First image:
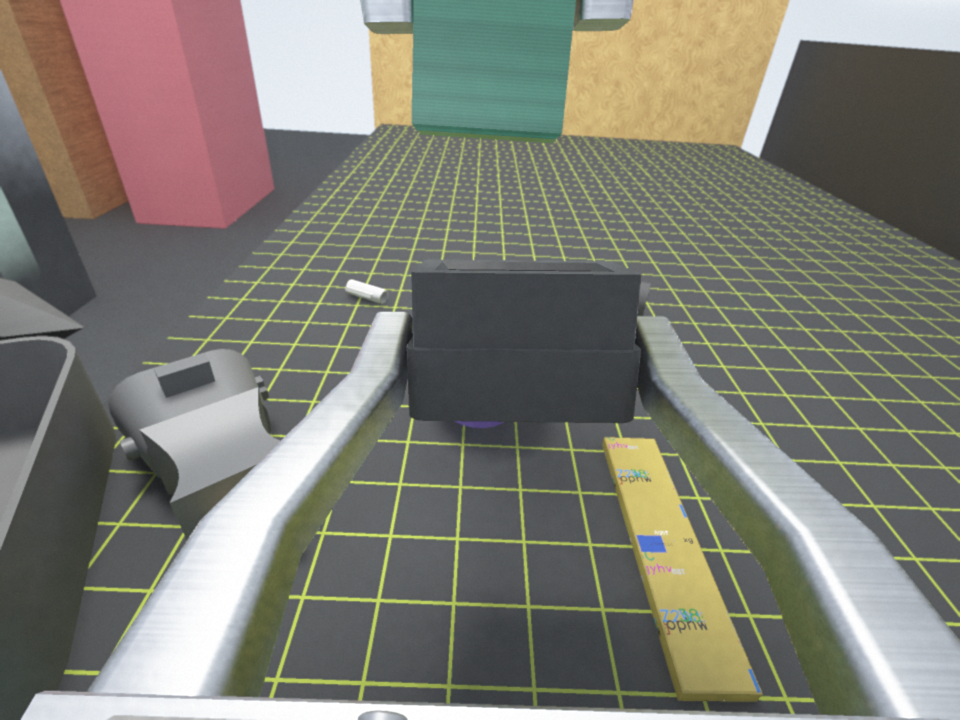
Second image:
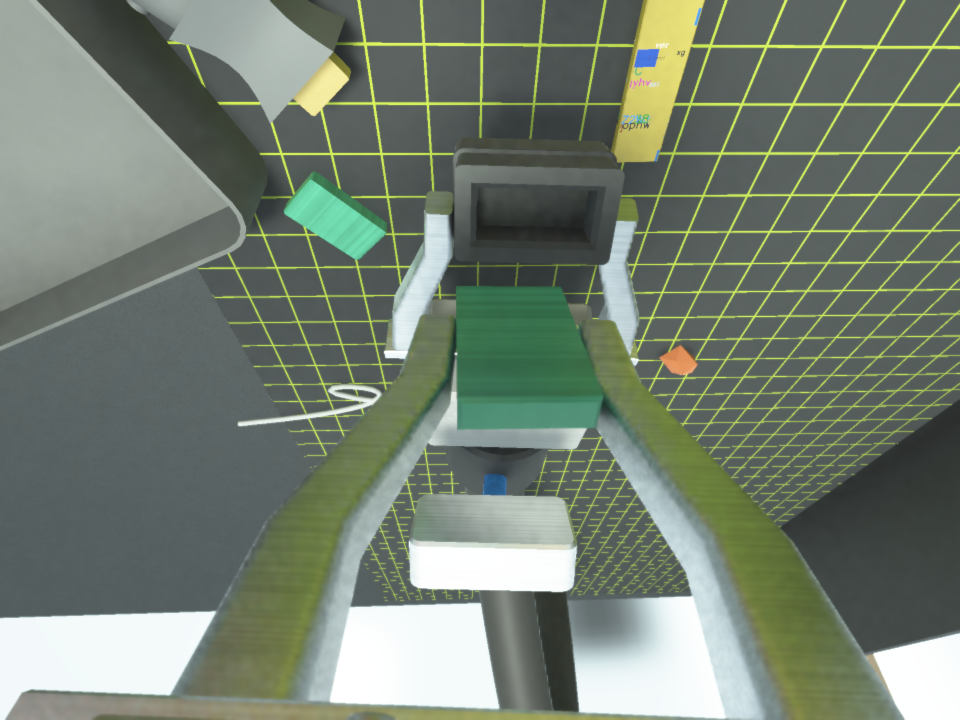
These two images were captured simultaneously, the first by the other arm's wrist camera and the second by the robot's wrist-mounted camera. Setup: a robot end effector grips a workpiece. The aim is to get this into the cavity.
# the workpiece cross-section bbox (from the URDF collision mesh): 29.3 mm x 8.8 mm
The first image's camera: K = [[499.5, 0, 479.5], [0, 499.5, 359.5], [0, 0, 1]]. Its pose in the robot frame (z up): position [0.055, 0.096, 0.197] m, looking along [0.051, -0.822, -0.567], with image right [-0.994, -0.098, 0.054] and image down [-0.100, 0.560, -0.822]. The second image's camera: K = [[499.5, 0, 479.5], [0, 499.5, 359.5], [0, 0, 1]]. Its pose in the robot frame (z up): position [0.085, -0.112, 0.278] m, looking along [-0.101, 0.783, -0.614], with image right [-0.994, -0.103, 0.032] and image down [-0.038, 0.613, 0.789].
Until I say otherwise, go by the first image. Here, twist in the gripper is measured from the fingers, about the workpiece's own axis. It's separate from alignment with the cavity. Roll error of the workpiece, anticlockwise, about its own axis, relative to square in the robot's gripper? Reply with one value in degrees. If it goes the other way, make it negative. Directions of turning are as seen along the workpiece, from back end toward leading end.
0
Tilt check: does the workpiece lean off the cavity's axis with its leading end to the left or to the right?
left
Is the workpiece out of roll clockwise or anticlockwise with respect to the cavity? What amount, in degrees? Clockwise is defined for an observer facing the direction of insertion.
0°
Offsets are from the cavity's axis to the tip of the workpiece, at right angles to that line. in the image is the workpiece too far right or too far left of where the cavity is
too far left
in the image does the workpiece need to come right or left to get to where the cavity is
right
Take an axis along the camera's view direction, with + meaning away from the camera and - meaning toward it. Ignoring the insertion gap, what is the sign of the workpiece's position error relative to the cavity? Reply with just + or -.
-
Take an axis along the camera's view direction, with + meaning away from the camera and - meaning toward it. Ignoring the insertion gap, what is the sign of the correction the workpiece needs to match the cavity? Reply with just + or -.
+
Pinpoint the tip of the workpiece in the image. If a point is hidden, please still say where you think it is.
(486,137)
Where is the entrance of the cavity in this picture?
(521,266)
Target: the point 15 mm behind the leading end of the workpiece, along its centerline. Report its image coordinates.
(491,53)
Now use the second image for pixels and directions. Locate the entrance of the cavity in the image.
(535,217)
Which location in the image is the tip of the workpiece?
(507,298)
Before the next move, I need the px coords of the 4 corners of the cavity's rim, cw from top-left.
(477,189), (599,192), (590,244), (475,241)
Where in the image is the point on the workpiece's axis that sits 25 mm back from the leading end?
(516,347)
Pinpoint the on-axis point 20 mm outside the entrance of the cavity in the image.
(541,241)
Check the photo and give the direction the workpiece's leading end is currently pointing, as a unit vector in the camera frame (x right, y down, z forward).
[-0.04, -0.57, 0.82]
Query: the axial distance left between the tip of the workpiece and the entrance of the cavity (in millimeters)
27.3
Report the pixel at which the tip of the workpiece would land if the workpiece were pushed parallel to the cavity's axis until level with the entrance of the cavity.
(504,260)
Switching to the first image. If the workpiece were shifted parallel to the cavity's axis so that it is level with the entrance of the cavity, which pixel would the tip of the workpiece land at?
(484,272)
